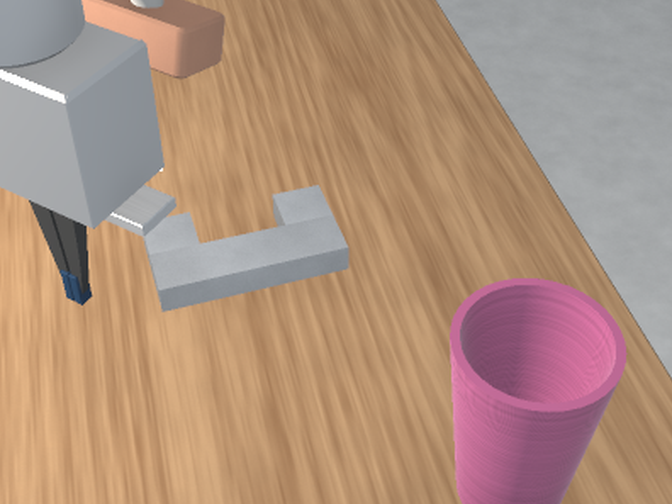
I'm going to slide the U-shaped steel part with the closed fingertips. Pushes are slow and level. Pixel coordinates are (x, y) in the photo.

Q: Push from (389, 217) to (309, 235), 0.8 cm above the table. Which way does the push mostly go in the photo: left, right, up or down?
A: left

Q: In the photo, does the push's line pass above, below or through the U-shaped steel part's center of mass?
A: Through it

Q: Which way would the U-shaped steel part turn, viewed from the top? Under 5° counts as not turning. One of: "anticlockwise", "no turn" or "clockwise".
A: no turn
